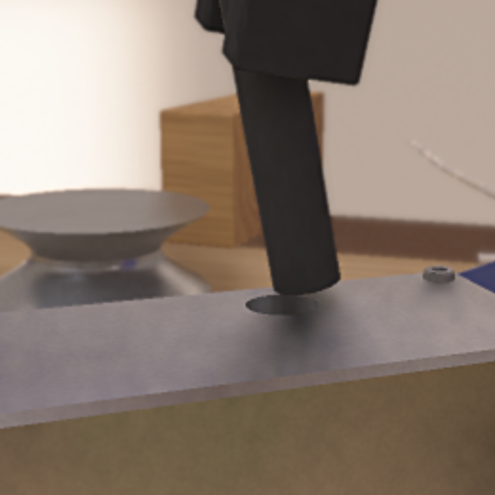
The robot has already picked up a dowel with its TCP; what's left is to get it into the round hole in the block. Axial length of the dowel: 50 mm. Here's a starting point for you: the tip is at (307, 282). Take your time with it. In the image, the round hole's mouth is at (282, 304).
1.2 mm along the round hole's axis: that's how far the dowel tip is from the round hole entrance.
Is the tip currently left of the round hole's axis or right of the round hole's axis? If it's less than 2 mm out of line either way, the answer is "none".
Right
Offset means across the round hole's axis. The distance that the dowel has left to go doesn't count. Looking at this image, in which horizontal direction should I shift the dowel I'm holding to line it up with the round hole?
To the left.
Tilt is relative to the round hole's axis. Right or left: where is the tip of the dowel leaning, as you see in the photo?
right
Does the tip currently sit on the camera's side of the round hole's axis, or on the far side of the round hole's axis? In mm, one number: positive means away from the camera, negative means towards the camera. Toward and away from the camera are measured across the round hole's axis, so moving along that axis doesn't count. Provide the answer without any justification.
+8.6
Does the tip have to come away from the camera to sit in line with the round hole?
No
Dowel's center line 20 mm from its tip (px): (285, 161)
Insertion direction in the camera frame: [-0.03, 0.97, 0.24]
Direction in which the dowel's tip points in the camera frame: [0.13, 0.93, 0.33]
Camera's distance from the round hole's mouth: 17.4 cm
